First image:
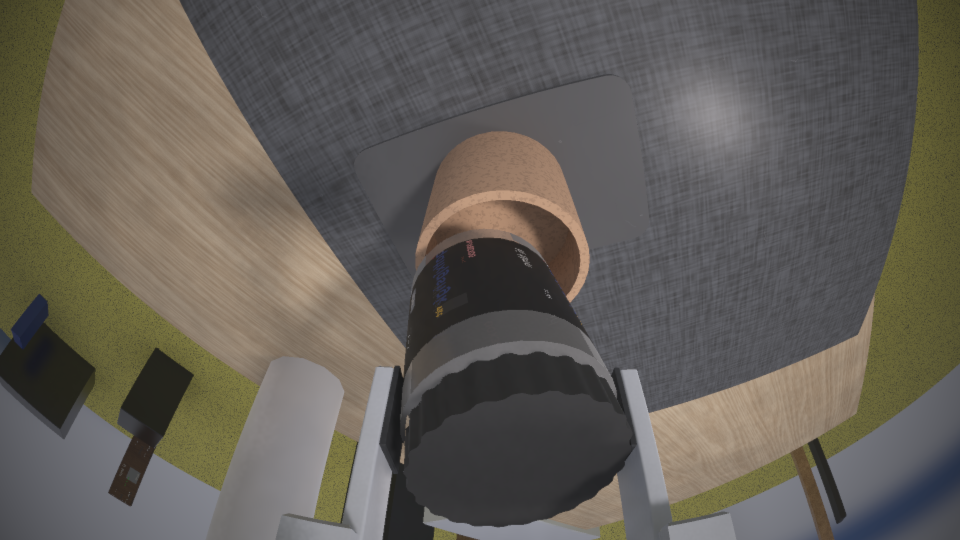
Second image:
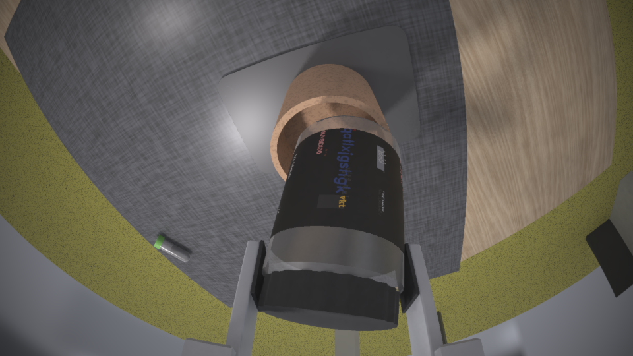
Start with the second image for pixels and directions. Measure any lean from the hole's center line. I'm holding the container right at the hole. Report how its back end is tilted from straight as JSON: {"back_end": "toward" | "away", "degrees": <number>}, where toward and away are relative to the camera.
{"back_end": "away", "degrees": 12}

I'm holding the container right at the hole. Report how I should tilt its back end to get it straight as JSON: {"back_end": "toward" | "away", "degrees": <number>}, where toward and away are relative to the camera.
{"back_end": "toward", "degrees": 12}

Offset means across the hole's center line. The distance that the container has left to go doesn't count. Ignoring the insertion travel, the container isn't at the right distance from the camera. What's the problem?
It's too close to the camera.

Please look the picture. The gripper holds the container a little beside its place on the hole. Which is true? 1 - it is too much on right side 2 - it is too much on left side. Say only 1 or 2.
1

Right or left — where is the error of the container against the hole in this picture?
Right

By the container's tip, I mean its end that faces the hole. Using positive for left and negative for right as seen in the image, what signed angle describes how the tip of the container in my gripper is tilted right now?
-9°

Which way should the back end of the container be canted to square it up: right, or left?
It should be canted right.

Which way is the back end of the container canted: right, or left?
It's canted left.
